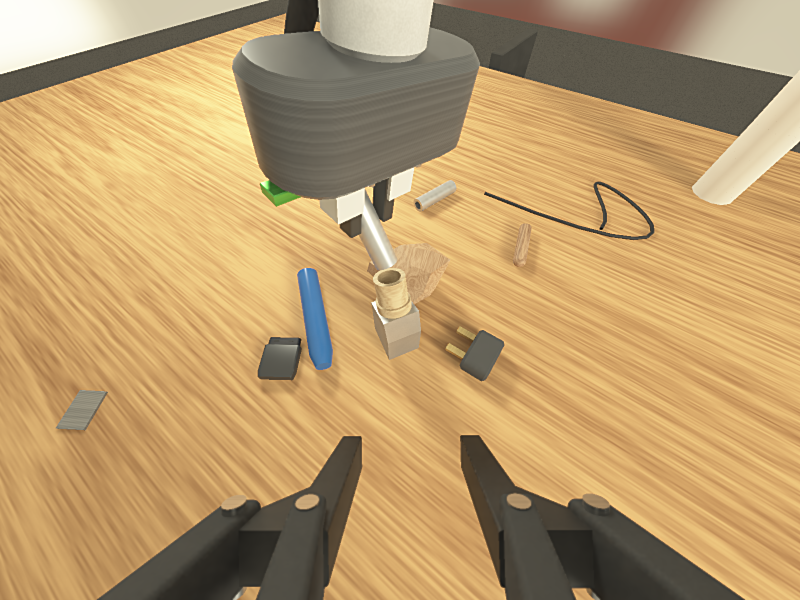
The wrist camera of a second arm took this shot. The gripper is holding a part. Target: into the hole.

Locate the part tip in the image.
[386, 263]

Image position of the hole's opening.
[389, 276]

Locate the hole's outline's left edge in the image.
[377, 278]

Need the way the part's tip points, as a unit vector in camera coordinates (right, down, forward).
[0.38, 0.76, 0.53]

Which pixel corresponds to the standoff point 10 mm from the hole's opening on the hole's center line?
[387, 266]

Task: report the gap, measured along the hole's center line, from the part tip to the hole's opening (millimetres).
14.8 mm

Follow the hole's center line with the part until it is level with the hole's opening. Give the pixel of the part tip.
[389, 279]

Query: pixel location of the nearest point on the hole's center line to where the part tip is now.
[386, 260]

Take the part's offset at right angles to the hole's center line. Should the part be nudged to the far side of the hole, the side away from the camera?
Yes

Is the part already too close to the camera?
Yes

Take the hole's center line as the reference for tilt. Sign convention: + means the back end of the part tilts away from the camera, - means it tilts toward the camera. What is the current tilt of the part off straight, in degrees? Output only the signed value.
+6

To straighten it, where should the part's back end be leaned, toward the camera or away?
It should be leaned toward the camera.
